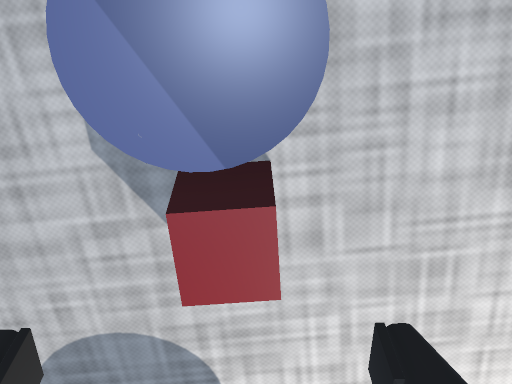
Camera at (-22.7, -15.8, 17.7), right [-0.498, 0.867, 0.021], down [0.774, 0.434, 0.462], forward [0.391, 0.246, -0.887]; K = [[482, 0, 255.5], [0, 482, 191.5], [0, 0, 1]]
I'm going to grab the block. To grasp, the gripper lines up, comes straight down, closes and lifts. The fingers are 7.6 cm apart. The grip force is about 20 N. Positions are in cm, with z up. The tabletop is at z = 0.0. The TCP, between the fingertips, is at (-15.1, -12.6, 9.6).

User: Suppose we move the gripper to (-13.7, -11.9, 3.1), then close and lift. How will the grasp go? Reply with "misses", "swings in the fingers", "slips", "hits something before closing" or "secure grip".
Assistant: secure grip

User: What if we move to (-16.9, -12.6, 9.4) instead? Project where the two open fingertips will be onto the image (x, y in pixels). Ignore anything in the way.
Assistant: (69, 288) and (420, 283)

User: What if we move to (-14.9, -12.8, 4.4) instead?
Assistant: (90, 232) and (325, 229)

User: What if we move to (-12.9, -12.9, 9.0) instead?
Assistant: (6, 383) and (305, 378)
